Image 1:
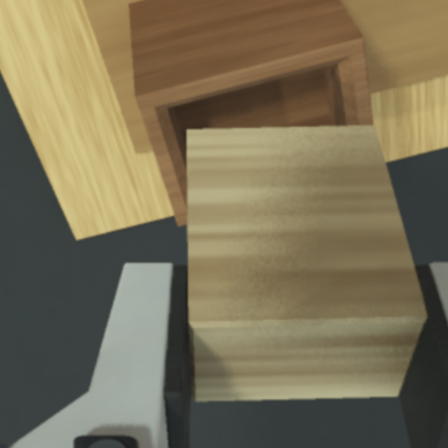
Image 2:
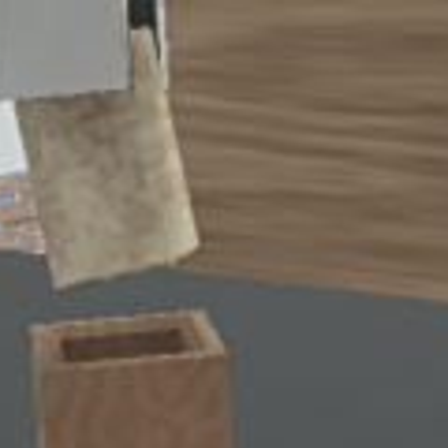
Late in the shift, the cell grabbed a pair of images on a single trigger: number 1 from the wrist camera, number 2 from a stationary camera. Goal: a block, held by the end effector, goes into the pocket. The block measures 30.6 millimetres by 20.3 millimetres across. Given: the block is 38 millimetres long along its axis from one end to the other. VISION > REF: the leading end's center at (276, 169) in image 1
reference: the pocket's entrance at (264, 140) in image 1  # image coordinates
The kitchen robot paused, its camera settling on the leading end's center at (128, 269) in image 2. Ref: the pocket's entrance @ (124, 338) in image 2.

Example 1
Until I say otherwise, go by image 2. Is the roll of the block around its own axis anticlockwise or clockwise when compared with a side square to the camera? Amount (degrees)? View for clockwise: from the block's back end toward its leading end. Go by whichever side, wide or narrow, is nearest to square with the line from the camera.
10 degrees clockwise
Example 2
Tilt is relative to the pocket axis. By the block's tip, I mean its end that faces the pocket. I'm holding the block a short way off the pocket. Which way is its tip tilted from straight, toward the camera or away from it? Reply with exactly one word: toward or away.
toward
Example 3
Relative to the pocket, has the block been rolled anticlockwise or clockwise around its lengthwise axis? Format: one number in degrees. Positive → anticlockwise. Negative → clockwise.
-12
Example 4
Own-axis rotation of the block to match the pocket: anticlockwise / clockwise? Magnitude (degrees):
12 degrees anticlockwise
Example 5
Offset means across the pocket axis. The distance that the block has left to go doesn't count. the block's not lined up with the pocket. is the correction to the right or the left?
to the left
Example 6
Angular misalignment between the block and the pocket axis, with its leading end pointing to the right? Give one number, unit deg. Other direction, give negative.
+9
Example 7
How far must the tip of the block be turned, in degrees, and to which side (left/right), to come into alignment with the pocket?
9 degrees, left
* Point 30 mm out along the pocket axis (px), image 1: (298, 244)
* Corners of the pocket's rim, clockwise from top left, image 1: (167, 113), (340, 68), (353, 164), (195, 204)
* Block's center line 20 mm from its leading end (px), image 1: (288, 260)
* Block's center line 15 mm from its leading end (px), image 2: (109, 181)
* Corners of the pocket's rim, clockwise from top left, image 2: (57, 328), (180, 317), (195, 350), (66, 361)
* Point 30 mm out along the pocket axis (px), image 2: (112, 161)
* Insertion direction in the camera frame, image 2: [0.09, 0.94, 0.33]
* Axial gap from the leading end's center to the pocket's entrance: 0.0118 m
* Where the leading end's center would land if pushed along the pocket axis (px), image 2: (133, 338)
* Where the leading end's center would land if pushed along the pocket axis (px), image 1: (264, 133)
